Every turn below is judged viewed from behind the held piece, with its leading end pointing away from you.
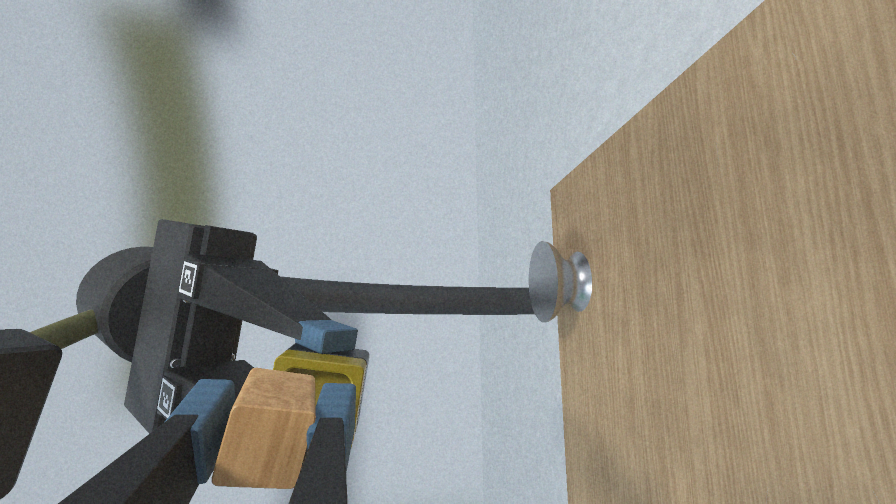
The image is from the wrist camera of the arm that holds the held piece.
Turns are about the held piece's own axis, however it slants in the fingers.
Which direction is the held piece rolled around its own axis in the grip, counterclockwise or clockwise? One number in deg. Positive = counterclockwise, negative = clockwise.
-11

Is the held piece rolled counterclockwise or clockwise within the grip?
clockwise
